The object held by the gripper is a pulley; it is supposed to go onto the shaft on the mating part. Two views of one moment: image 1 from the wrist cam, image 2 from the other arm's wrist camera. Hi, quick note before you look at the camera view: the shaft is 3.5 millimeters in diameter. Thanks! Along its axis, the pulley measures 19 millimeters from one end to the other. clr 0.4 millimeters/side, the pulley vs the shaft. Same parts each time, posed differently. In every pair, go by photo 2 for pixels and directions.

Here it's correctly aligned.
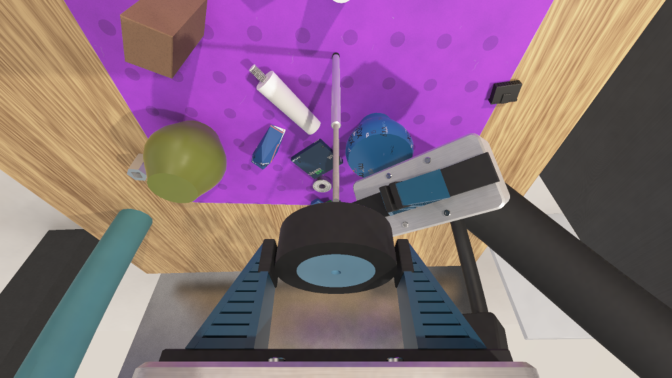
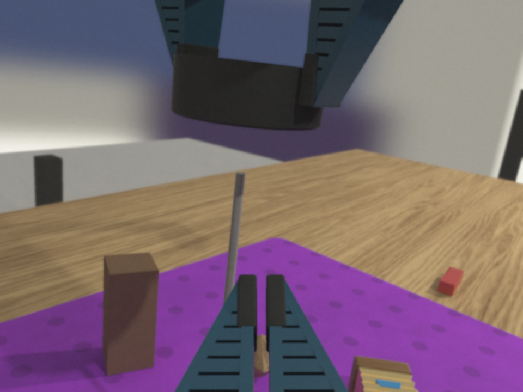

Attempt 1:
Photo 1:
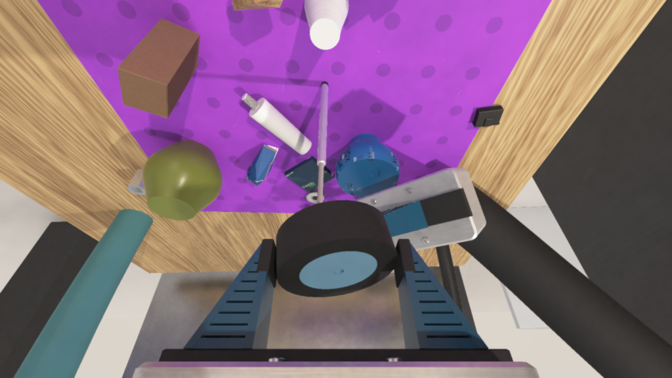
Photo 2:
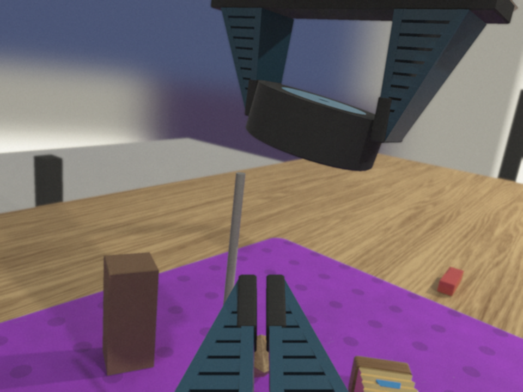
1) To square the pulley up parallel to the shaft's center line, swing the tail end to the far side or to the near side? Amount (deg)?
2° to the far side
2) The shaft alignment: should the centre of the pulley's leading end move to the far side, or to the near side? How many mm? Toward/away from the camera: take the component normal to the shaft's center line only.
18.1 mm to the near side
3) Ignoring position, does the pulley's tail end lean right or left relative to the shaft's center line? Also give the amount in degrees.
10° right
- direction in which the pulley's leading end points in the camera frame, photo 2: [-0.28, 0.91, 0.31]

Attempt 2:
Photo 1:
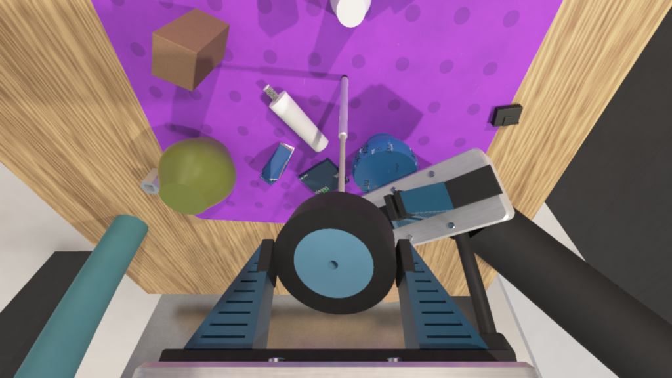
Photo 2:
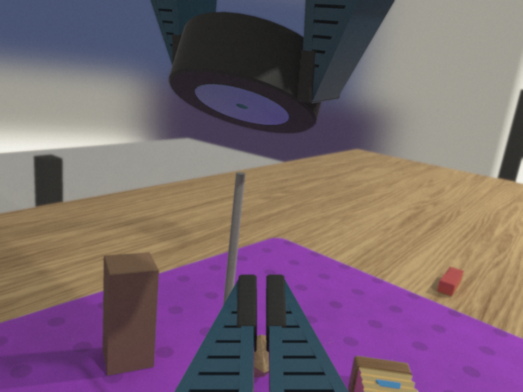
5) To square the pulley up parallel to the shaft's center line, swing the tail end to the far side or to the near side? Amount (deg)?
23° to the near side
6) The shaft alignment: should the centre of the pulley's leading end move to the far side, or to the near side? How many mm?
1.9 mm to the far side
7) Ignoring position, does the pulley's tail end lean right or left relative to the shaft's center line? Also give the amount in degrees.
10° right
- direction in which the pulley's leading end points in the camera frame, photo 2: [-0.26, 0.96, -0.13]

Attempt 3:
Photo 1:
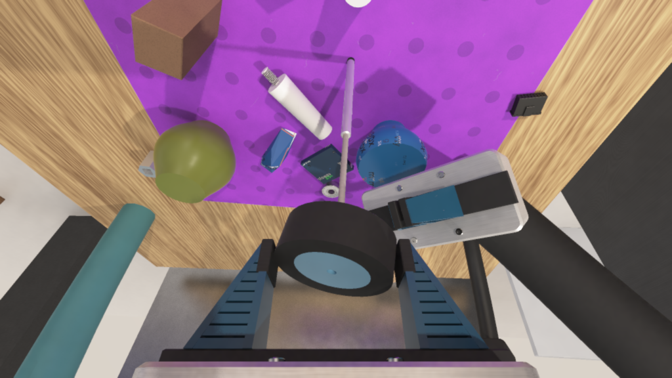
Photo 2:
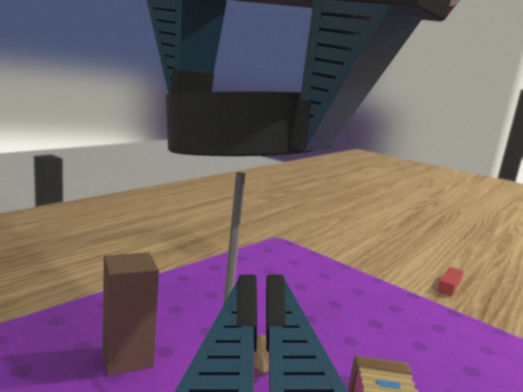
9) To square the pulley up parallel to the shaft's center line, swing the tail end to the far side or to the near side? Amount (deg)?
6° to the near side
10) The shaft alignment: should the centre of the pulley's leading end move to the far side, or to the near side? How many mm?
1.3 mm to the far side
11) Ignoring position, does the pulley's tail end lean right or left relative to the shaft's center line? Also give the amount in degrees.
7° left
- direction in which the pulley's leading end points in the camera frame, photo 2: [0.01, 0.98, 0.18]

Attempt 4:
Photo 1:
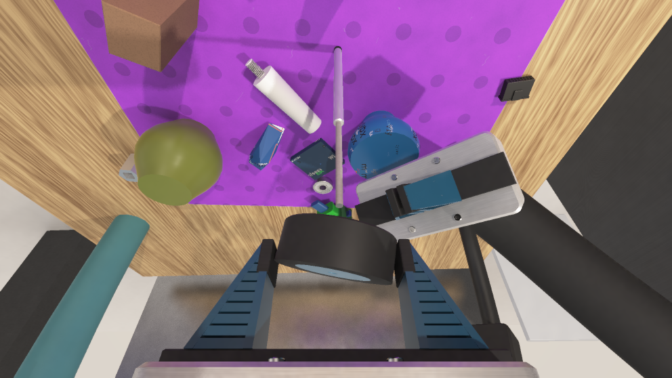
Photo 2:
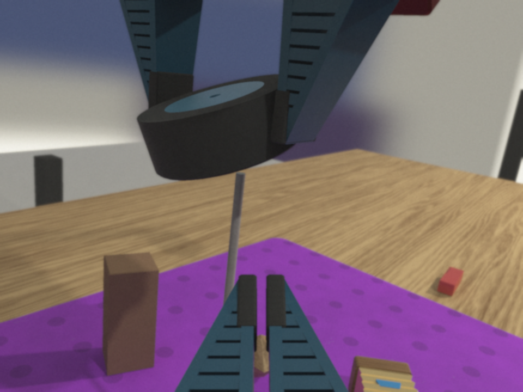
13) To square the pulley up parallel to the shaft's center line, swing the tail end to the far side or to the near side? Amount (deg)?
7° to the far side
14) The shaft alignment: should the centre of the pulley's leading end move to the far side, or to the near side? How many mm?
5.9 mm to the far side
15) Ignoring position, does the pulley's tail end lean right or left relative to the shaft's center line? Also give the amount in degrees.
20° left
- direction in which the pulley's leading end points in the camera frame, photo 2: [0.24, 0.89, 0.38]
